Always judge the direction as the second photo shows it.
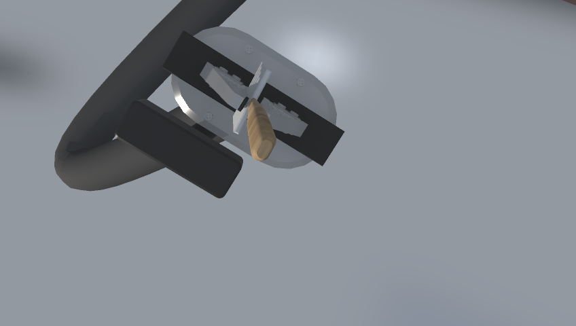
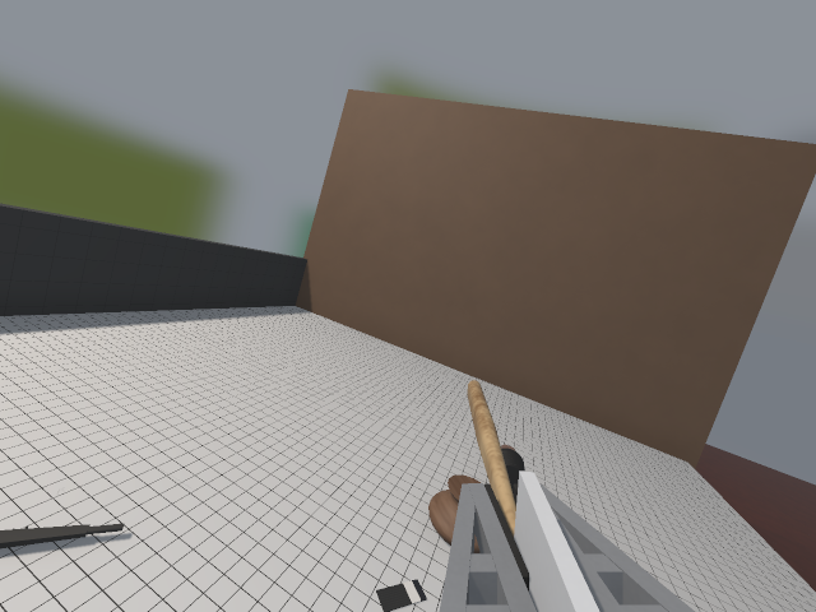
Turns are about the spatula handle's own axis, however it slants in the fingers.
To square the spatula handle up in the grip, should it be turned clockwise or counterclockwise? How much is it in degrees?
Counterclockwise, 3°
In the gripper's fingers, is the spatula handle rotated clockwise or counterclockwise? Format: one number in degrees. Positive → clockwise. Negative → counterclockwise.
+3
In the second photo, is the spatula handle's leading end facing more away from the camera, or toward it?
Away
